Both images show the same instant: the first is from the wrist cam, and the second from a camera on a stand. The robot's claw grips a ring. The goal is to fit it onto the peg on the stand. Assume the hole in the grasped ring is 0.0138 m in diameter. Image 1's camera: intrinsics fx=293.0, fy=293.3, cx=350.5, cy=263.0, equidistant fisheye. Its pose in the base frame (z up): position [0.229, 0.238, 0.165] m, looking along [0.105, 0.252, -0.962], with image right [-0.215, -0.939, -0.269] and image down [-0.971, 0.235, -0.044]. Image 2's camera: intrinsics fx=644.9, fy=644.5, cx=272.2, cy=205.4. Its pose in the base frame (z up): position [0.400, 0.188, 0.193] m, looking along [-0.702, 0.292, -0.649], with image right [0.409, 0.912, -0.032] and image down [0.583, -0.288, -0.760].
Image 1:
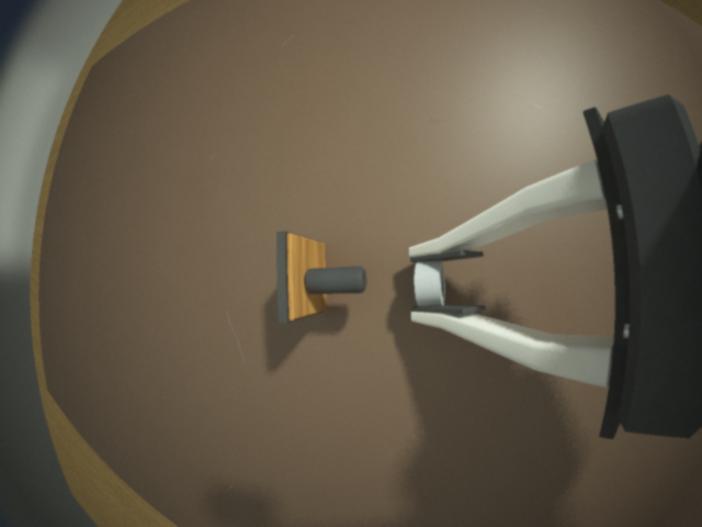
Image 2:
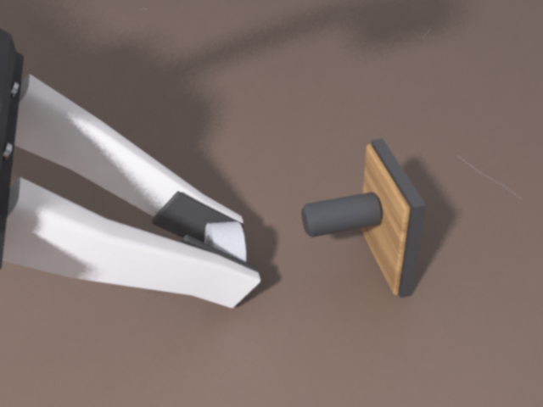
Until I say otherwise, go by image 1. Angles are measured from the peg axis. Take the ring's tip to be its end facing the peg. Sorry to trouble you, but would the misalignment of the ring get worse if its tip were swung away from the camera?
Yes
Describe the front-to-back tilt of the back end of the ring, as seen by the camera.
Leaning toward the camera
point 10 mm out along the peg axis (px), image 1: [385, 278]
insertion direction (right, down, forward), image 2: [0.97, -0.17, 0.15]
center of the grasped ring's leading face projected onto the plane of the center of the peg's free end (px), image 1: [370, 285]
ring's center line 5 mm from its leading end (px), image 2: [227, 251]
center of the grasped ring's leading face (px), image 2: [239, 250]
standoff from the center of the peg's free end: 25.5 mm
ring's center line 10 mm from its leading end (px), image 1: [438, 283]
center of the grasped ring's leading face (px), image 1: [419, 284]
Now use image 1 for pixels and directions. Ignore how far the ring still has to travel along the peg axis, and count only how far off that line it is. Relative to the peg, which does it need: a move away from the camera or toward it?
toward
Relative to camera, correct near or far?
Near
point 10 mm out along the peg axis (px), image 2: [279, 225]
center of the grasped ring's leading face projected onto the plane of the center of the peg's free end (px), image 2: [302, 238]
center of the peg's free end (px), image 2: [304, 221]
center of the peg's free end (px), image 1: [364, 279]
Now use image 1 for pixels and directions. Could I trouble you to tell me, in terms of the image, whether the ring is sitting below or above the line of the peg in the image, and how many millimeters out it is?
Below, 3.2 mm
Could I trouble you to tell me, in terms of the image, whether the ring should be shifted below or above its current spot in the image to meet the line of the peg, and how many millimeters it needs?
Above, 3.2 mm
